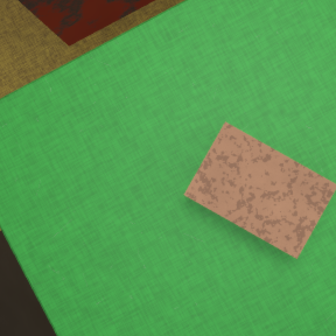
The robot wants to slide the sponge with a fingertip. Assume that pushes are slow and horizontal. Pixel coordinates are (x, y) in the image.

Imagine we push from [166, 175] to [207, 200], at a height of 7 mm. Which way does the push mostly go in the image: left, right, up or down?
right

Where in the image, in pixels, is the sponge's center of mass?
[259, 189]

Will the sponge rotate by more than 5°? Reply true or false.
true
